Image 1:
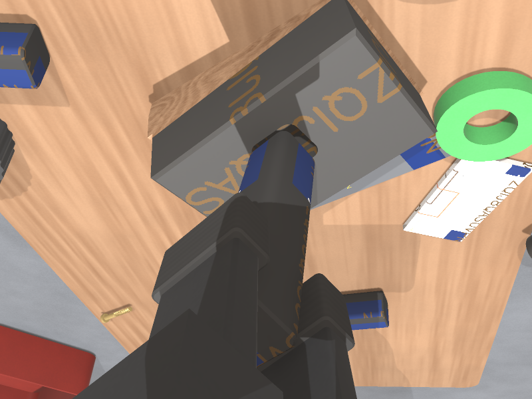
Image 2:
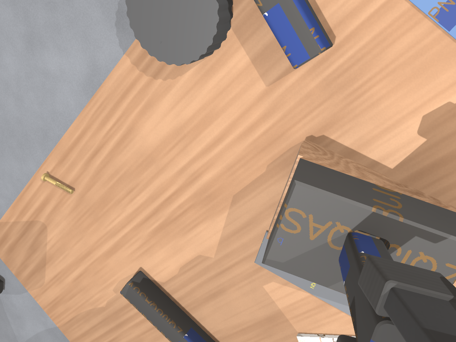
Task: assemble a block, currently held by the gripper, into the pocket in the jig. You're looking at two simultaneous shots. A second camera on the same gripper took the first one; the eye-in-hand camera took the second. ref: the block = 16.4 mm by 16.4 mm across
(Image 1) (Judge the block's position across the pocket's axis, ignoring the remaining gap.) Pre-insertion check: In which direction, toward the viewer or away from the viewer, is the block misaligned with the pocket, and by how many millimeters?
Away from the viewer, 1.1 mm
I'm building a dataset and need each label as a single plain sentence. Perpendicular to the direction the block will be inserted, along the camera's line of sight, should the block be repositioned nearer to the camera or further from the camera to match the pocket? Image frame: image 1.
It should be repositioned nearer to the camera.
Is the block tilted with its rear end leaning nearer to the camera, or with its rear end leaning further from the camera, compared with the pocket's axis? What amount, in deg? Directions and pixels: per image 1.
17° nearer
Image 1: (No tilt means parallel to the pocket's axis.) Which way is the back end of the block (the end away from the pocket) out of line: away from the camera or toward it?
Toward it
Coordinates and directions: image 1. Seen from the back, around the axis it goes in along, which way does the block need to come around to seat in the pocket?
Clockwise
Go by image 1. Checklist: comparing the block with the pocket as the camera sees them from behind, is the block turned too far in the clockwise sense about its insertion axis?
No
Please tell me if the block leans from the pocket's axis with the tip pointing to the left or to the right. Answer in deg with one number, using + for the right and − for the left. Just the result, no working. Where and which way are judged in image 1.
10
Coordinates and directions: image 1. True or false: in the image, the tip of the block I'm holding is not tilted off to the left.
True
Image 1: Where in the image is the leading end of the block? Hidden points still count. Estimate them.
(282, 160)
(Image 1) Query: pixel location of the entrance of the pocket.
(285, 150)
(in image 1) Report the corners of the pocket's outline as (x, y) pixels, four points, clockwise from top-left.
(247, 150), (290, 120), (322, 151), (280, 178)
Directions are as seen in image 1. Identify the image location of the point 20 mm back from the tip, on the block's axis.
(275, 191)
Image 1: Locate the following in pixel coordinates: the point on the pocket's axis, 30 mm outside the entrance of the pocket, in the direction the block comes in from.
(298, 220)
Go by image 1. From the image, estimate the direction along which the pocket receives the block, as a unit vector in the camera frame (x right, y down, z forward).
[-0.11, -0.71, 0.69]
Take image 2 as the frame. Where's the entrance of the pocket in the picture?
(365, 249)
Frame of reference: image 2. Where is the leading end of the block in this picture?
(361, 252)
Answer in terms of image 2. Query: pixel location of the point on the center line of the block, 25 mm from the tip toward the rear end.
(369, 275)
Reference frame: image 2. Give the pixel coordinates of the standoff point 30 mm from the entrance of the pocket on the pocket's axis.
(365, 298)
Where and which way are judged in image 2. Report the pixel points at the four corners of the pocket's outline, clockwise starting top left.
(353, 228), (392, 241), (376, 270), (339, 256)
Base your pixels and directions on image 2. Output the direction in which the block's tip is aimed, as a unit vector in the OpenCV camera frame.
[0.16, -0.17, 0.97]
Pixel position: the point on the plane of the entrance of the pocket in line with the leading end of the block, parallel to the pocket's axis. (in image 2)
(361, 248)
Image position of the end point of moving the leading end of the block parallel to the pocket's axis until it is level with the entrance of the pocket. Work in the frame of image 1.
(281, 154)
